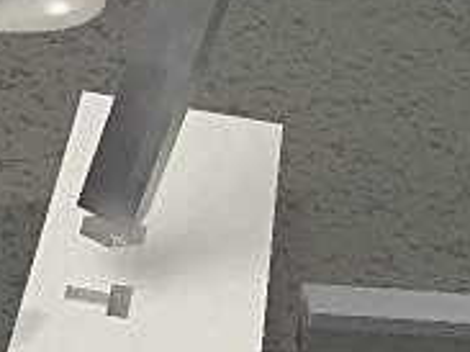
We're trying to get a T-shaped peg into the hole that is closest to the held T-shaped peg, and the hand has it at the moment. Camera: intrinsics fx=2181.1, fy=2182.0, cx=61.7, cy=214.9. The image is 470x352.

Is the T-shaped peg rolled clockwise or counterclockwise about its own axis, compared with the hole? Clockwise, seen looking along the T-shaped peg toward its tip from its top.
clockwise

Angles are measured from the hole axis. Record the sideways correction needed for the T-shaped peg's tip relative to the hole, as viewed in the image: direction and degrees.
Right, 10°

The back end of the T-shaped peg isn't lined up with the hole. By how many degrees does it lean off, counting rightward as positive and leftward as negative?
+10°

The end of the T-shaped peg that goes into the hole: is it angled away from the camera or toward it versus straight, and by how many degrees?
Away from the camera, 8°

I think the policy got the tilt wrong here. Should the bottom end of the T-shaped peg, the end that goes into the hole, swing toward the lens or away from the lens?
toward

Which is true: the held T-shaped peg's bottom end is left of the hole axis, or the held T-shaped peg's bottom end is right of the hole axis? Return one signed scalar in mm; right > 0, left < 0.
-0.4

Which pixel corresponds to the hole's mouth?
[98, 296]

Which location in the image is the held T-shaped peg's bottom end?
[108, 215]

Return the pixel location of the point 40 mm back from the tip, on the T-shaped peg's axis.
[175, 32]

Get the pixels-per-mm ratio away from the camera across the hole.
2.8

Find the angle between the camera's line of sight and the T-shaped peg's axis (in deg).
54°

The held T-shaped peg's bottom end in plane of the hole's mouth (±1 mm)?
no

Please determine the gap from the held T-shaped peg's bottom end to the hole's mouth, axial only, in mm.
17.3 mm

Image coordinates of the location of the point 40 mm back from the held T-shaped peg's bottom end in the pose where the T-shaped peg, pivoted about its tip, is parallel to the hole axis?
[139, 8]

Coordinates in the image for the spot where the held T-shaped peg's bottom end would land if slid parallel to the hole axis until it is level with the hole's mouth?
[95, 298]

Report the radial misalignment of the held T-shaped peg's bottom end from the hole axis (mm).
1.0 mm

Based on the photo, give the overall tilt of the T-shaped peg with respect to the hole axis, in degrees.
13°
